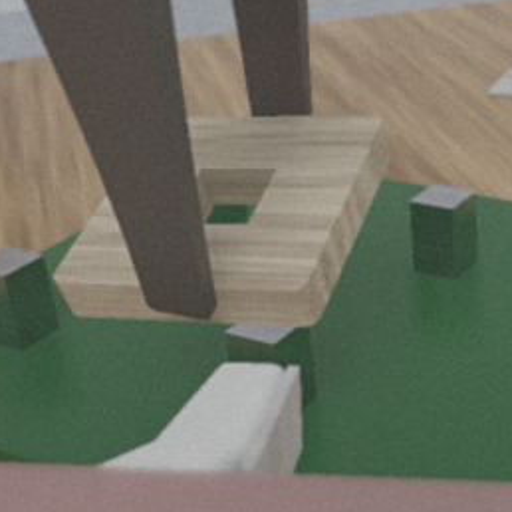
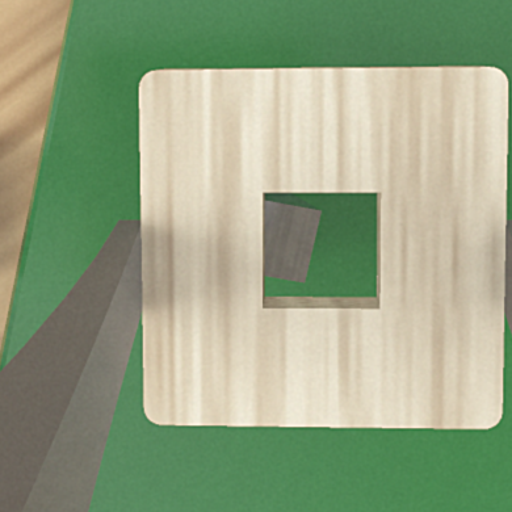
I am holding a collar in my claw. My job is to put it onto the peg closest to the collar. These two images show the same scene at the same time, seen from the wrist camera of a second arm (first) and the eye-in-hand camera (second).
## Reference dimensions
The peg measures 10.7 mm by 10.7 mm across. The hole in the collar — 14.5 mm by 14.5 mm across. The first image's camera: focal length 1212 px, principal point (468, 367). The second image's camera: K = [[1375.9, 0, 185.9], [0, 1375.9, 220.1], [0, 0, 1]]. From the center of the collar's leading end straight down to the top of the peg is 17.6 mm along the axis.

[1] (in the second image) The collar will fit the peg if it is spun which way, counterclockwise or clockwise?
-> clockwise
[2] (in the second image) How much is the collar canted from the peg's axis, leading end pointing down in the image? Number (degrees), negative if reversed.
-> 4
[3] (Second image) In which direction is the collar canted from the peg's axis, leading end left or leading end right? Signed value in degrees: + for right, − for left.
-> 17
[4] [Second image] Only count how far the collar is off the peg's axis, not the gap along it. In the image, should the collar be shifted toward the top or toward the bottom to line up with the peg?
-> Toward the bottom
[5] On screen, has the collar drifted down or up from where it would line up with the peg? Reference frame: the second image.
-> Up
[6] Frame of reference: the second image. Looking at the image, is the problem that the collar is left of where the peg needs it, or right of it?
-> It's right of it.
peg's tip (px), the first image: (266, 325)
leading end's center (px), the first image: (237, 231)
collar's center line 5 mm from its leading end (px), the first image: (228, 209)
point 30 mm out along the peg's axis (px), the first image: (245, 166)
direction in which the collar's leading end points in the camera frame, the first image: [0.17, 0.68, 0.71]
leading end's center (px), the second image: (320, 241)
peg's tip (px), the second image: (278, 240)
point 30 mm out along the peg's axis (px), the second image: (346, 290)
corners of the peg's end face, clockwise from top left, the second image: (250, 197), (321, 210), (304, 282), (234, 270)
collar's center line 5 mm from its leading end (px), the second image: (321, 247)
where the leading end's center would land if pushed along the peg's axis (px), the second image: (282, 216)
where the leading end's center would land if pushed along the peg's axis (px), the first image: (250, 321)
